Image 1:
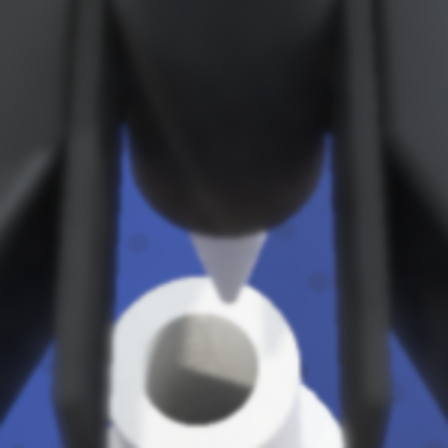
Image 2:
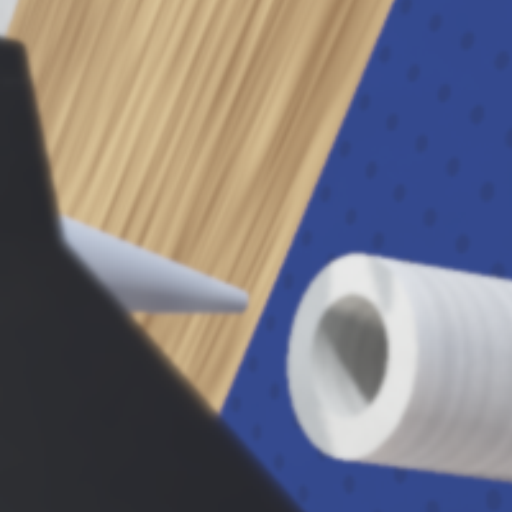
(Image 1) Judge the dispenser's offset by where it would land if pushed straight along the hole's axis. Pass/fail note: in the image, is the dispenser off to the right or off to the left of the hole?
Off to the right
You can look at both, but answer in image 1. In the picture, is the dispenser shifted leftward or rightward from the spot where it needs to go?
It's shifted rightward.
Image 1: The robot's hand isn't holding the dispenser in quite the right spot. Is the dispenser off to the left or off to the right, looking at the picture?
It's off to the right.
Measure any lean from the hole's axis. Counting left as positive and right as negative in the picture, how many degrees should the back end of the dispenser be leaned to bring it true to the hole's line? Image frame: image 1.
3°
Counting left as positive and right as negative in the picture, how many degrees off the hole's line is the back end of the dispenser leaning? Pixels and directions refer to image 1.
-3°
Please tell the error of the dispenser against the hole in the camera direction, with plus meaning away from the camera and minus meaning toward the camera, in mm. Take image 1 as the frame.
+1 mm
